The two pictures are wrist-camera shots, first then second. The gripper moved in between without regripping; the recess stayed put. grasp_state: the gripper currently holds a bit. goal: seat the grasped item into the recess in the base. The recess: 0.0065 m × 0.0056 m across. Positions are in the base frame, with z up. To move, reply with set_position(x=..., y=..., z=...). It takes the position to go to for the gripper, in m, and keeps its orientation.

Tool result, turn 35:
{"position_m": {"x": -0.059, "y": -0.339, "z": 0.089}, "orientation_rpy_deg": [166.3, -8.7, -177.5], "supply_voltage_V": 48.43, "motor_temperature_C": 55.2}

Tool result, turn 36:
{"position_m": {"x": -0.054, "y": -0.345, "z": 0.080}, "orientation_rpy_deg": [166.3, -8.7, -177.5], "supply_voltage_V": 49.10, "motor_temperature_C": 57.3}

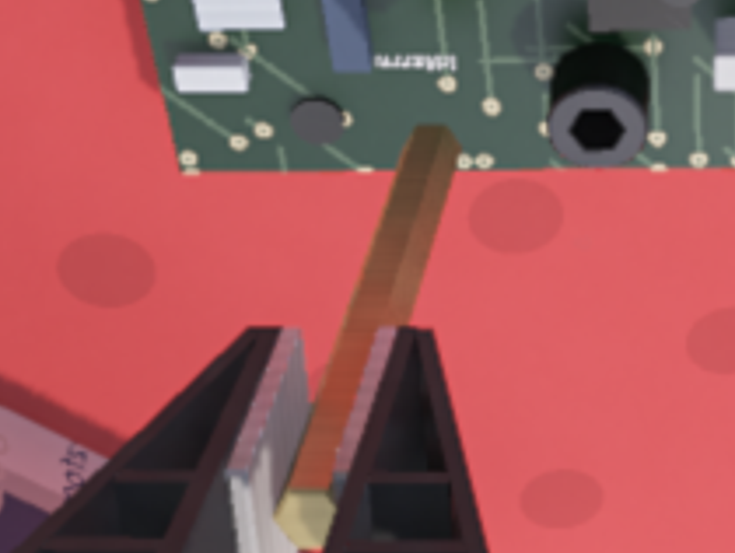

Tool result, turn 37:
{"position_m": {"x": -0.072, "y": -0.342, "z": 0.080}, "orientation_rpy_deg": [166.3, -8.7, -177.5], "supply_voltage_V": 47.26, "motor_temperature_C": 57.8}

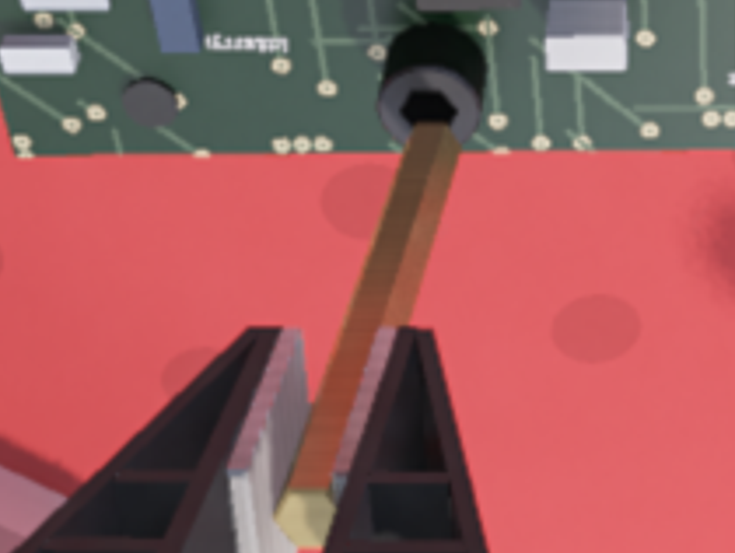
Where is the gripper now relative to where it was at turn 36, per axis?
{"x": -0.018, "y": 0.003, "z": 0.000}
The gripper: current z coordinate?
0.080 m
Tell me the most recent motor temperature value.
57.8 C
